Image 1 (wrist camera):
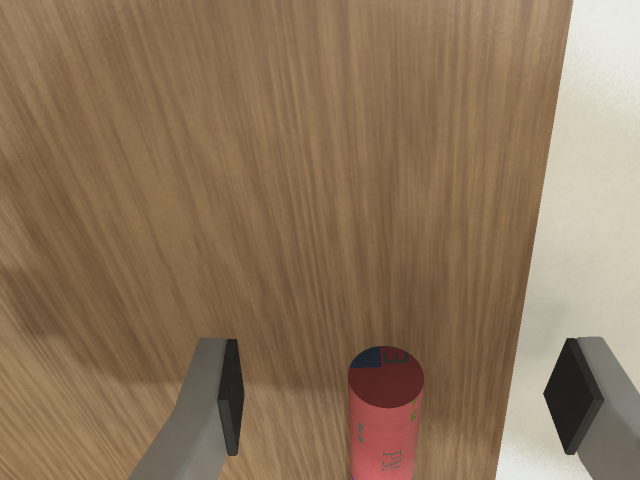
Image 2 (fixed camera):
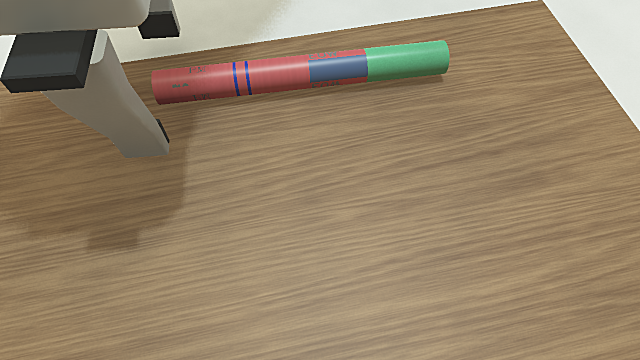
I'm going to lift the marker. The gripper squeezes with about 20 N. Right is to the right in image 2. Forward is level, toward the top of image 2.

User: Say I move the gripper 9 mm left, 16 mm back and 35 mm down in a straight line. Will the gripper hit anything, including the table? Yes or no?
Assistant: Yes
